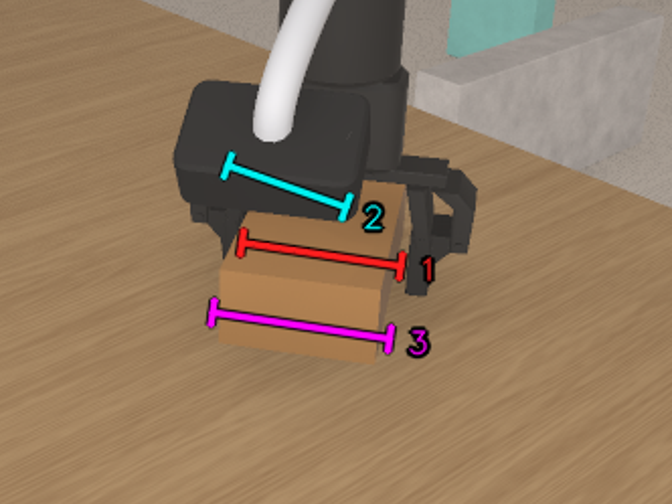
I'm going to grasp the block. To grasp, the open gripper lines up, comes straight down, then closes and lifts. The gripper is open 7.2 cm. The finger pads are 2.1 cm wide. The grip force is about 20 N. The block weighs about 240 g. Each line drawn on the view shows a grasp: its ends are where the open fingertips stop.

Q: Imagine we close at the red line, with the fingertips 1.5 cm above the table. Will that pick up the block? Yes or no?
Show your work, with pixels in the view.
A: Open fingertips: (242, 242) and (400, 266)
Way in: clear.
The fingers overlap it by 2.0 cm from their tips.
Width at the pads: 6.4 cm
Once gripped, the pads press on it head-on.
Weight: about 240 g
Center of mass: (320, 248), 0.1 cm horizontally from the middle of where it's gripped
The pads can hold that.
Answer: Yes
